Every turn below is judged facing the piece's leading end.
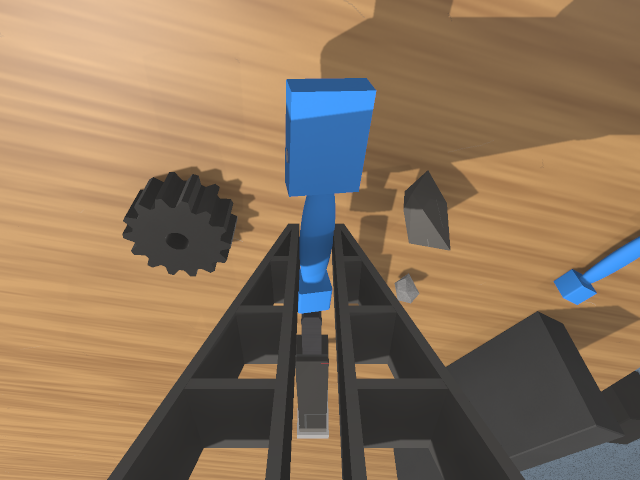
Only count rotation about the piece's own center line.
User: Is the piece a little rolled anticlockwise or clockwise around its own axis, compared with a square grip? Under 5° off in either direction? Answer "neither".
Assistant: Clockwise
